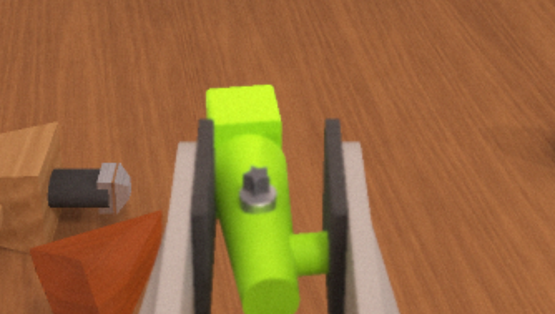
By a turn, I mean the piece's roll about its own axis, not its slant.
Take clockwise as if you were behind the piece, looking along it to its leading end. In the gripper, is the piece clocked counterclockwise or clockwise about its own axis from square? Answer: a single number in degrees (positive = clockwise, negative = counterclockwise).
0

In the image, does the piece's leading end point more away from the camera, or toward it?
away
